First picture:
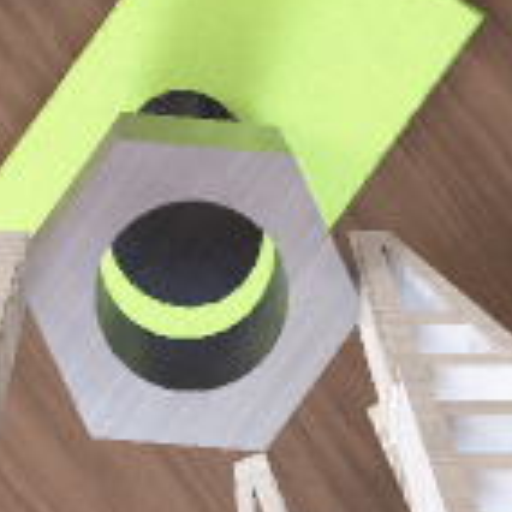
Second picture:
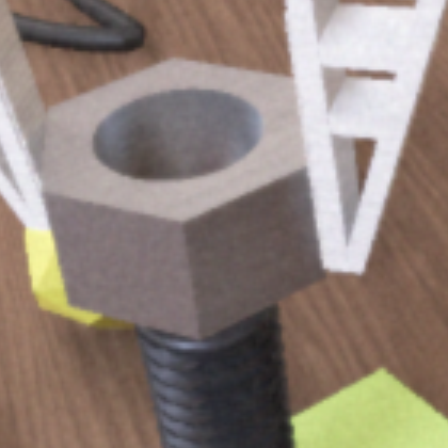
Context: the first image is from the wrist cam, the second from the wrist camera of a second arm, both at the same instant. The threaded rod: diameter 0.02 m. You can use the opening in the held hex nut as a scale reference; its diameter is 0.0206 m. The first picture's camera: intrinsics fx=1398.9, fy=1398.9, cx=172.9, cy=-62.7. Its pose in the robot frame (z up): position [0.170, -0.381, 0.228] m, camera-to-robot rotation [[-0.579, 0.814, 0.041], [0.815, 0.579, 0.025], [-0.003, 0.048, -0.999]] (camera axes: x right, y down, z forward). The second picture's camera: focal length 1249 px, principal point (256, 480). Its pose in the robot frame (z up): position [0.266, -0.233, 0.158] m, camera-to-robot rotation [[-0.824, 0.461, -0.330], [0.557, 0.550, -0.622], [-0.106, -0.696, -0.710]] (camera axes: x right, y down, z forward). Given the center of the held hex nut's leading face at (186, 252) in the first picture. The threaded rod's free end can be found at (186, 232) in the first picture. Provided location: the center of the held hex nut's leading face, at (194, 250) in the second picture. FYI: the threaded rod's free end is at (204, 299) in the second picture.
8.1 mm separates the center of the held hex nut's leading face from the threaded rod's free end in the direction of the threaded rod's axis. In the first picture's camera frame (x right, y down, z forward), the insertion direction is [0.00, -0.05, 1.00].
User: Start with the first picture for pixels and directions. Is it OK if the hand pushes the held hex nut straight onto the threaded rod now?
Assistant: Yes. It's lined up and straight, so guide it straight on.
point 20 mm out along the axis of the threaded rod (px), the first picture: (187, 279)
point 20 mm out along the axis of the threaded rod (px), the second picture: (181, 168)
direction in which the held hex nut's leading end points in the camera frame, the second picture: [0.08, 0.69, 0.72]
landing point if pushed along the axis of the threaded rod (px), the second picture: (203, 300)
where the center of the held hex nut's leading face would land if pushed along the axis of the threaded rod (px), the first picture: (186, 234)
